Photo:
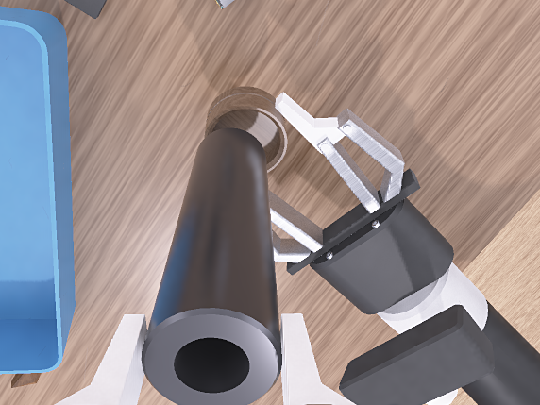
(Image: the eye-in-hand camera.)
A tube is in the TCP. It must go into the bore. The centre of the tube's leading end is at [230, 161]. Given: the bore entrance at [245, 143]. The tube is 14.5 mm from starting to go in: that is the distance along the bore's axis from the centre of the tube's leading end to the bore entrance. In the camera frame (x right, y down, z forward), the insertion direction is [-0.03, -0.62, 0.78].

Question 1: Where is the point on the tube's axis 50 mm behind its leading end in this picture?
[226, 209]
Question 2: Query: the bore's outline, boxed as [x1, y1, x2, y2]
[210, 112, 280, 172]
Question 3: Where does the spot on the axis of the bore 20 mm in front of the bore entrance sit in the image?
[245, 165]
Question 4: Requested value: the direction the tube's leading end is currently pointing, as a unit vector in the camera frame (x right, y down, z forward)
[-0.02, -0.46, 0.89]
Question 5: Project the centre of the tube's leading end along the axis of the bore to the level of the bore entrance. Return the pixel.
[231, 146]
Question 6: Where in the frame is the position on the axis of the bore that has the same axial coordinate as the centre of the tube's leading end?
[245, 159]
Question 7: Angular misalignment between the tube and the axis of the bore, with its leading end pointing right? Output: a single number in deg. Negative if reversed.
+1
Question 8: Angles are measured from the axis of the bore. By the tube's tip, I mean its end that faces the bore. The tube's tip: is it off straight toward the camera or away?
Away, by 11°.
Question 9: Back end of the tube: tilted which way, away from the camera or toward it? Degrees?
Toward the camera, 11°
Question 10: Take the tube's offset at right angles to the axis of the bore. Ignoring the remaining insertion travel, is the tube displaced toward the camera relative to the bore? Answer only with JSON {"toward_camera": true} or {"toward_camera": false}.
{"toward_camera": false}
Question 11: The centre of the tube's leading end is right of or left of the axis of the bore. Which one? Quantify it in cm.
left, 0.73 cm
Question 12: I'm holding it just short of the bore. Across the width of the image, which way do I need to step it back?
To the right.
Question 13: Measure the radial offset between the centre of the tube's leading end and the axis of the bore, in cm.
0.74 cm
